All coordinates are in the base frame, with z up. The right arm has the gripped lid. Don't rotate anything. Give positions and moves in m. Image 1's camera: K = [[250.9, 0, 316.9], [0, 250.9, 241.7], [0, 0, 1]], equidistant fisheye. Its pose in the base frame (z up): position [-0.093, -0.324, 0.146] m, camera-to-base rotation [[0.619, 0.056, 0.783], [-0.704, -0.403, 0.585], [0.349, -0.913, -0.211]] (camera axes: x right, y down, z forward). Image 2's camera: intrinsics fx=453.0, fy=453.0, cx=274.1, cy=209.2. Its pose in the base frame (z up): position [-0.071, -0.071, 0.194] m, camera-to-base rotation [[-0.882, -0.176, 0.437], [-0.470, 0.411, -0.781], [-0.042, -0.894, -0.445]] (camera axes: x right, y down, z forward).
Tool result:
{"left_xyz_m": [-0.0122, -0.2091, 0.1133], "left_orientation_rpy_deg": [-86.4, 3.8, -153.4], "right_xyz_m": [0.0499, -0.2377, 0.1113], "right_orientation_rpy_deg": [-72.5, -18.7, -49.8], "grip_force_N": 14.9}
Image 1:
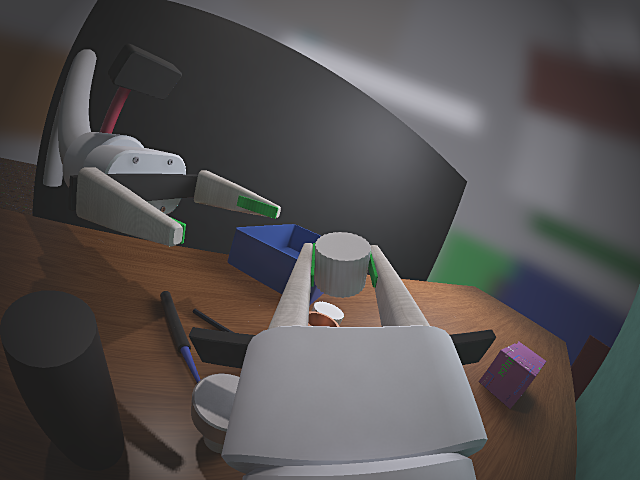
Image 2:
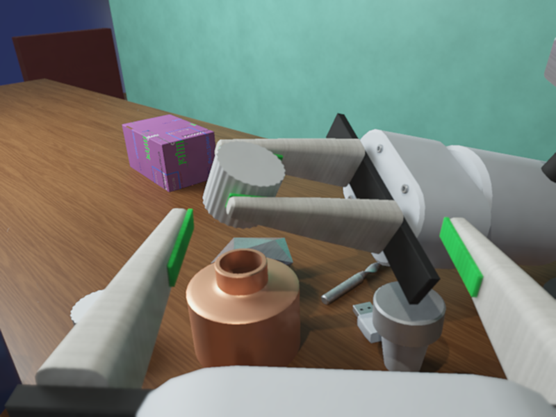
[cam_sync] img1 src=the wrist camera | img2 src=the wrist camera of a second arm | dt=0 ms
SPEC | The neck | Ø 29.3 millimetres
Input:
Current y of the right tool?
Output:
-0.2377

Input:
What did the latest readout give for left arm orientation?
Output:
[-86.4, 3.8, -153.4]
